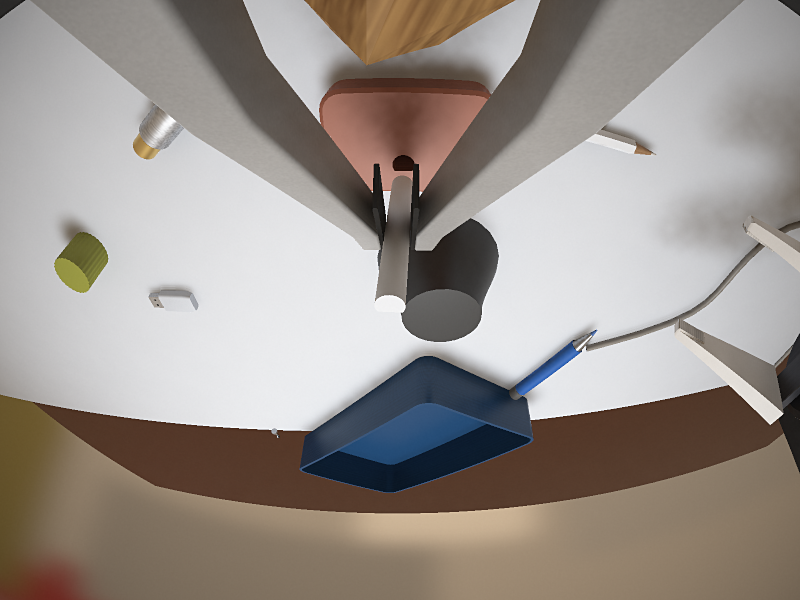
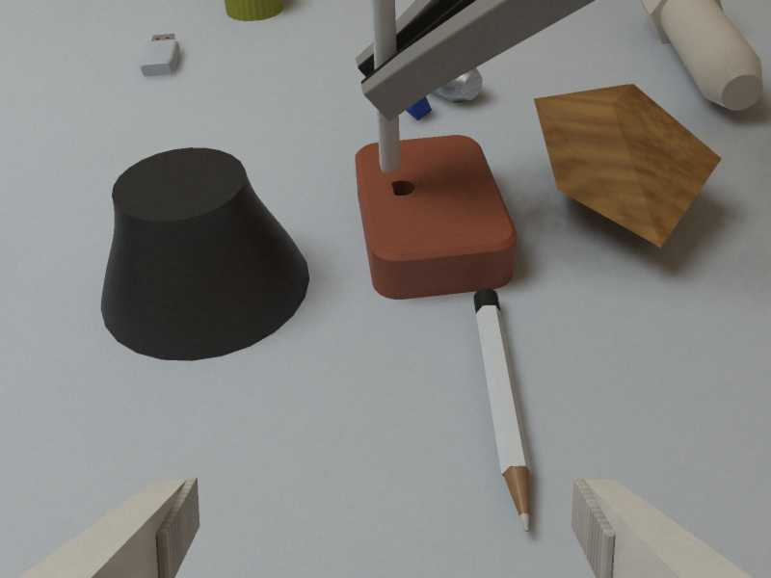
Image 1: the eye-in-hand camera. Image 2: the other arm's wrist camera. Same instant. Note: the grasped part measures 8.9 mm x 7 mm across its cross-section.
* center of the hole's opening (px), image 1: [403, 165]
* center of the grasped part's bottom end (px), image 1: [402, 184]
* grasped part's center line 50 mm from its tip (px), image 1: [394, 260]
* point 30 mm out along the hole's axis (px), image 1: [401, 200]
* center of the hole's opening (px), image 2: [401, 188]
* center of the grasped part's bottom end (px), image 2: [387, 165]
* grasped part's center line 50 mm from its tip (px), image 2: [381, 25]
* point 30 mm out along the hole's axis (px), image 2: [399, 113]
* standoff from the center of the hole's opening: 9.8 mm
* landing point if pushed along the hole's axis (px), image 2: [388, 188]
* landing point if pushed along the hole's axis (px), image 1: [403, 174]
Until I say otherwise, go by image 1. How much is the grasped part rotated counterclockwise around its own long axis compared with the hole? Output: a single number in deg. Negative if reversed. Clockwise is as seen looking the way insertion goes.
0
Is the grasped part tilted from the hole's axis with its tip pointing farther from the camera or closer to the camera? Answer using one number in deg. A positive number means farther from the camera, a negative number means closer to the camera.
0
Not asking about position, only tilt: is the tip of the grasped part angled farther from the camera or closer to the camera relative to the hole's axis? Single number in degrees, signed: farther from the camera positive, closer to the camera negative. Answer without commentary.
0
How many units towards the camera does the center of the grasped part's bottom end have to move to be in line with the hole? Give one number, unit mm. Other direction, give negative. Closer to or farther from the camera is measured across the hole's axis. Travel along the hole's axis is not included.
4.6
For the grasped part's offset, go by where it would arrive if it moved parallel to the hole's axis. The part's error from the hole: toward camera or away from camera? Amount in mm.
Away from camera, 4.6 mm.
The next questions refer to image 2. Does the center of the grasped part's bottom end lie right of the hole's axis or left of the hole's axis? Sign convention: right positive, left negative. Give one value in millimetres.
-4.6
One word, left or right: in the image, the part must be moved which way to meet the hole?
right
